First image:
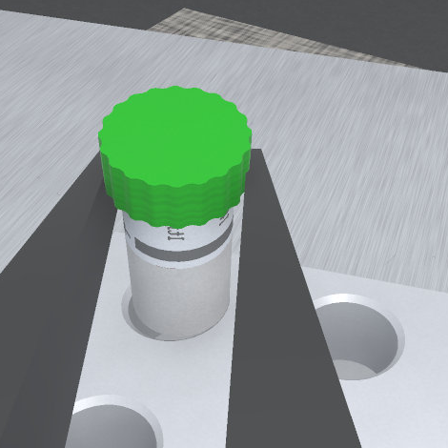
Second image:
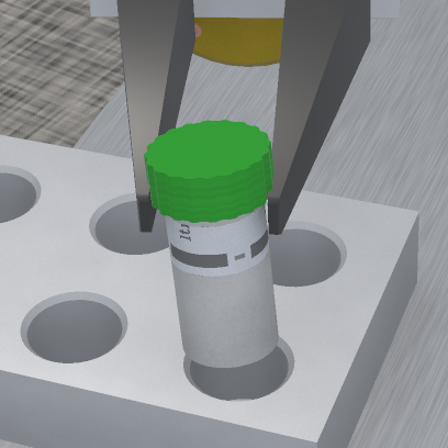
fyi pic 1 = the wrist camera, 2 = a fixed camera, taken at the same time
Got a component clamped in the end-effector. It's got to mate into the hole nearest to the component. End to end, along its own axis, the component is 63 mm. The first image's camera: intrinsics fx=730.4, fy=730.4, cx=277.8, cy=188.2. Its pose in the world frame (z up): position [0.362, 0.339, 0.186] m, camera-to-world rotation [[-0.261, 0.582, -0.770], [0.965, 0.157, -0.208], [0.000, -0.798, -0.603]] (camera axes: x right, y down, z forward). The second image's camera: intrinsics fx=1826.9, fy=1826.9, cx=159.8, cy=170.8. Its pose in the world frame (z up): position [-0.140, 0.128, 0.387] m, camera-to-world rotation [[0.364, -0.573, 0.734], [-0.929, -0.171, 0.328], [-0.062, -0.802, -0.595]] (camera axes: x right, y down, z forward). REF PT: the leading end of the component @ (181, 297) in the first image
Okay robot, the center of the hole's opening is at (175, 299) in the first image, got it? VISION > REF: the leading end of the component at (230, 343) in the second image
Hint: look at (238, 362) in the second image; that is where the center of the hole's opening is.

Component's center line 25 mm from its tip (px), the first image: (179, 241)
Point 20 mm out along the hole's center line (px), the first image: (169, 249)
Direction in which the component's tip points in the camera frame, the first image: [-0.07, 0.70, 0.71]
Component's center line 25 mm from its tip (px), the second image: (221, 269)
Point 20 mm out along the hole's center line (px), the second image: (236, 309)
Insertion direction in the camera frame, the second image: [0.06, 0.80, 0.59]
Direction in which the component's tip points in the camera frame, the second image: [0.12, 0.88, 0.46]
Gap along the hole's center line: 4.3 mm
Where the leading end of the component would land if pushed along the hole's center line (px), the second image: (231, 354)
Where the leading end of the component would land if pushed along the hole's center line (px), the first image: (182, 307)
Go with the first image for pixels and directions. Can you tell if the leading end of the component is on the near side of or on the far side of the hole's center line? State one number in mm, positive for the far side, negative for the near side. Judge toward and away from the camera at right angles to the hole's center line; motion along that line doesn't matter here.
-3.7
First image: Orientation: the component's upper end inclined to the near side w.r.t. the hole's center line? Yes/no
Yes
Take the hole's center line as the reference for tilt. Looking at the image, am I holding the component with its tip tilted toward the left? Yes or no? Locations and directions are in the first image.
Yes
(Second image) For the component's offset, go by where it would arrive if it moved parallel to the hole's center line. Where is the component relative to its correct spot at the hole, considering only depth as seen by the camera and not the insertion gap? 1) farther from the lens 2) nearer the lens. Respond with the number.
1
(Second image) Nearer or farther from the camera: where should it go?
nearer
